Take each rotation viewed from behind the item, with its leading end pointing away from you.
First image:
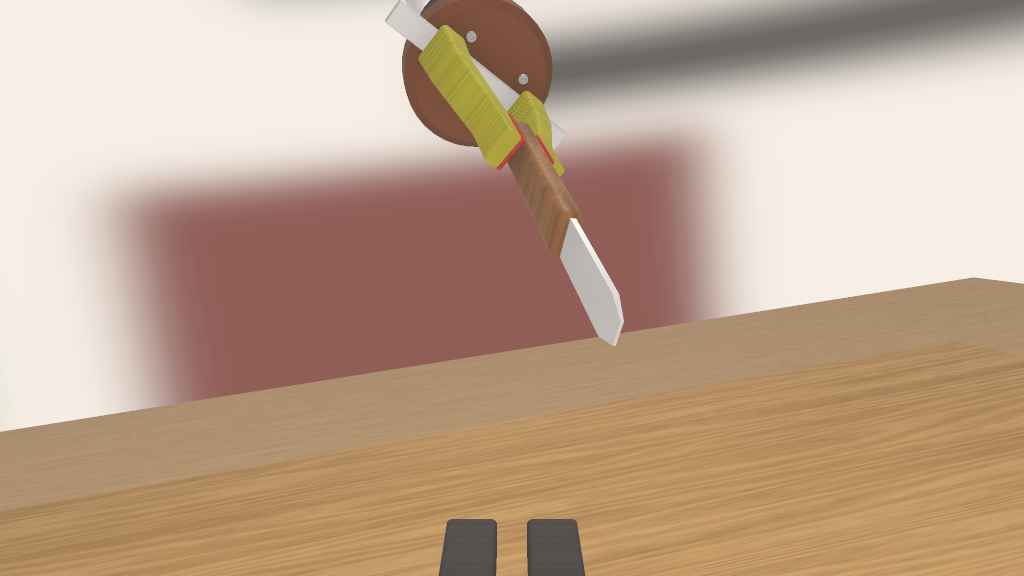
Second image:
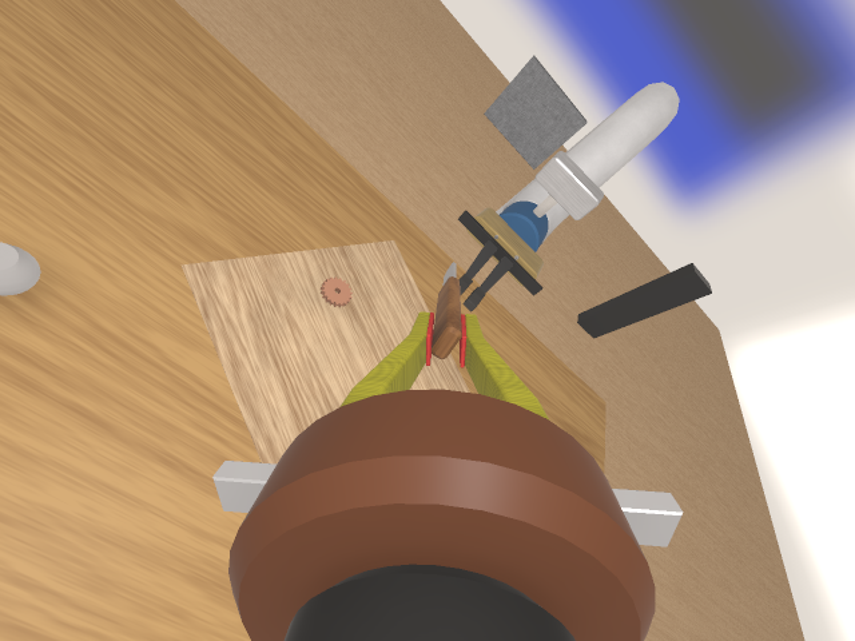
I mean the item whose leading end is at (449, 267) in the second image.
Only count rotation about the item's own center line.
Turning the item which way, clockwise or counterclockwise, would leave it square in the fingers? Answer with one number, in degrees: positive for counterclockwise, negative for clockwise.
29.5
